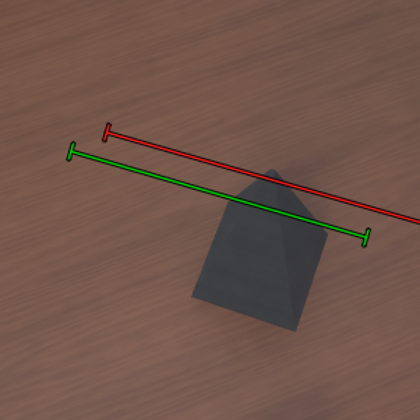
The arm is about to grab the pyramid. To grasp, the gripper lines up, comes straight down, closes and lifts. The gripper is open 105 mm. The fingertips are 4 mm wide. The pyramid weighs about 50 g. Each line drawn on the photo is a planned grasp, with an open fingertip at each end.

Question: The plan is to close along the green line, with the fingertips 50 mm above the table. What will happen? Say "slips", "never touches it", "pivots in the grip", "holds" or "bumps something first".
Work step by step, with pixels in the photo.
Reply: Open fingertips: [71, 151] and [366, 237]
Way in: clear.
The fingers overlap it by 26 mm from their tips.
Width at the pads: 16 mm
Once gripped, the pads press on it about 15° from head-on.
Weight: about 50 g
Center of mass: [262, 247], 1 mm horizontally from the middle of where it's gripped
The pads can hold that.
Answer: holds
